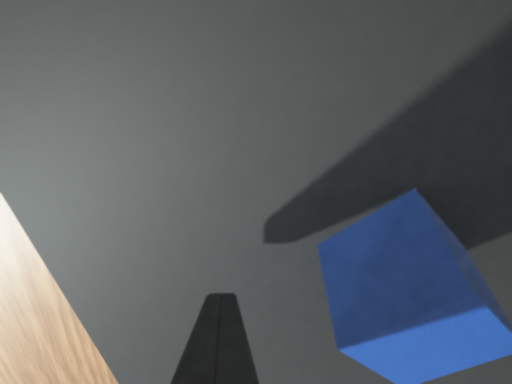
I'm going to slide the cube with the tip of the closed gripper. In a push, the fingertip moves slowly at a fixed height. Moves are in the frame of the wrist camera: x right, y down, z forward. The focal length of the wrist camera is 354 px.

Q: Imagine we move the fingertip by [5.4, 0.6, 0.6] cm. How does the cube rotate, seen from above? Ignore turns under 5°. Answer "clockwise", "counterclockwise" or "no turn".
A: counterclockwise

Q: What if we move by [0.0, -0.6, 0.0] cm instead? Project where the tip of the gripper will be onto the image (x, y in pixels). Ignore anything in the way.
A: [222, 280]
